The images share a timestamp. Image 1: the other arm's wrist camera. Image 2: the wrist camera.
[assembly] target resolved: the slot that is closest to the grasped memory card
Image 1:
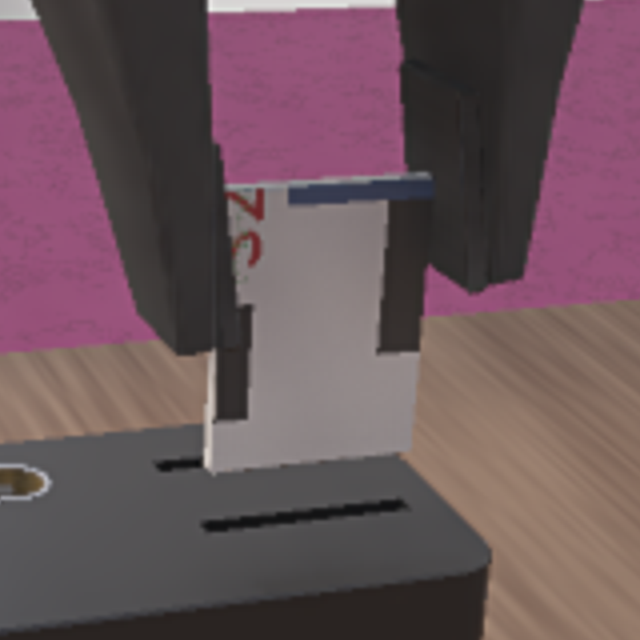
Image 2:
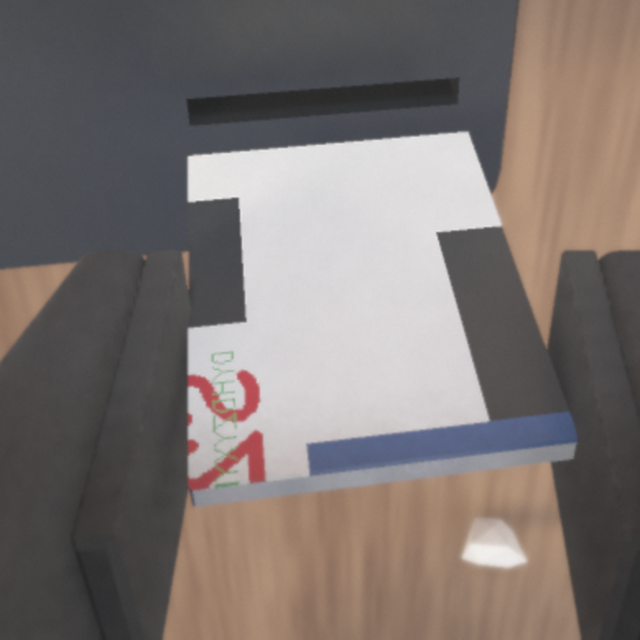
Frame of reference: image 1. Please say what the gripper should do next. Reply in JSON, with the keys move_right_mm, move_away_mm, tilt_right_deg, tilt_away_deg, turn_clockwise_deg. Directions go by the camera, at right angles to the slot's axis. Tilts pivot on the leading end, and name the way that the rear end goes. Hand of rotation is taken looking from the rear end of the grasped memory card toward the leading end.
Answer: {"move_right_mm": 0.2, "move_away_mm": 0.4, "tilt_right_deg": 0, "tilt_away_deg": 0, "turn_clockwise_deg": 0}

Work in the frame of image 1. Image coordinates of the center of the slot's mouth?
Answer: [306, 515]

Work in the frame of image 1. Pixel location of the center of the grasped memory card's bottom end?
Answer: [308, 459]

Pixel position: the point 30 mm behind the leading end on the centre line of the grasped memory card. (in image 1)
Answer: [326, 199]

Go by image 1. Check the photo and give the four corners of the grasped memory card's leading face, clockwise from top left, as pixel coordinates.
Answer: [204, 466], [403, 445], [410, 452], [210, 474]

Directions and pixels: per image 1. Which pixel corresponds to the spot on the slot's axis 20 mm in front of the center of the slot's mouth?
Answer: [317, 350]

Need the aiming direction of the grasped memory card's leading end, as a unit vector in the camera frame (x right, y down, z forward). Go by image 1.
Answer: [-0.04, 0.89, 0.46]

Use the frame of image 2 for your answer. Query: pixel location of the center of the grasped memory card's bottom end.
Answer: [330, 152]

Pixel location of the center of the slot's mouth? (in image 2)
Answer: [325, 101]

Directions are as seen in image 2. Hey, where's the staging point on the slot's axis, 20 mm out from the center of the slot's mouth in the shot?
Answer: [352, 253]

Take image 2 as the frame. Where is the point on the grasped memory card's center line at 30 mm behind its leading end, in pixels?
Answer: [383, 446]

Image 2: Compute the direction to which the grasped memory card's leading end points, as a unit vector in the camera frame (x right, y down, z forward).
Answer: [-0.14, -0.61, 0.78]

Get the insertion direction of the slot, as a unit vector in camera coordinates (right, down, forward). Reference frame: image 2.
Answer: [-0.14, -0.61, 0.78]

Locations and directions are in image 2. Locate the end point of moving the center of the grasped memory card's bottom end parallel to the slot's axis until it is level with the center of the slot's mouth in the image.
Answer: [322, 104]

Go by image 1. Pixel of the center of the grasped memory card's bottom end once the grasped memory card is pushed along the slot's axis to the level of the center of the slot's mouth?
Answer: [304, 516]
